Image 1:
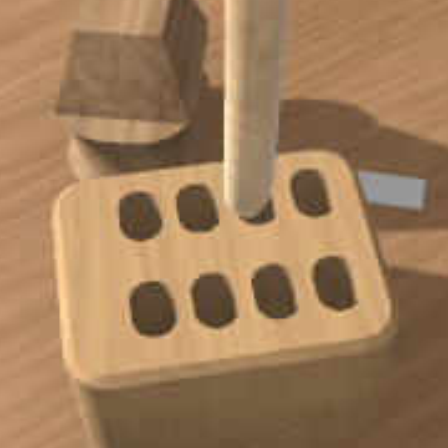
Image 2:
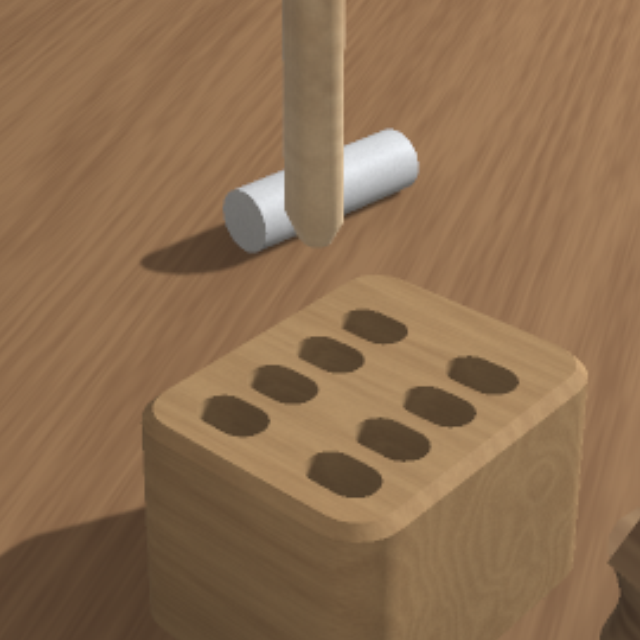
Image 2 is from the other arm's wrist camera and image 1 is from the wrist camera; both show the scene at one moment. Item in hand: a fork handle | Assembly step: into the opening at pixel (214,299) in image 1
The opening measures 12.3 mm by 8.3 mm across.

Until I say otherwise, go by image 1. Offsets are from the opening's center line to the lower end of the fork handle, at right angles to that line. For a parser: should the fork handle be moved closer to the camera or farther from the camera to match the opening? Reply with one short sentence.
It should be moved closer to the camera.
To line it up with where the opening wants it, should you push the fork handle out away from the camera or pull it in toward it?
Pull in
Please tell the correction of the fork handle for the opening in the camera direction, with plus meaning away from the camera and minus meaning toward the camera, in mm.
-3 mm
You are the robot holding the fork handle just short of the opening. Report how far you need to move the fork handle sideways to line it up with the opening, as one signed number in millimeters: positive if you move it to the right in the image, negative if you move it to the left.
-6 mm
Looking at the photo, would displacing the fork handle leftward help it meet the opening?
Yes
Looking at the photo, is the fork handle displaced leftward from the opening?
No
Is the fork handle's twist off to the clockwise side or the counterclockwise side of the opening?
clockwise
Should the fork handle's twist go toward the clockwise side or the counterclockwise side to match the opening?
counterclockwise
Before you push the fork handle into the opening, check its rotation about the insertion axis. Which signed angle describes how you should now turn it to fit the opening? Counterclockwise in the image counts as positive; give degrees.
+23.8°
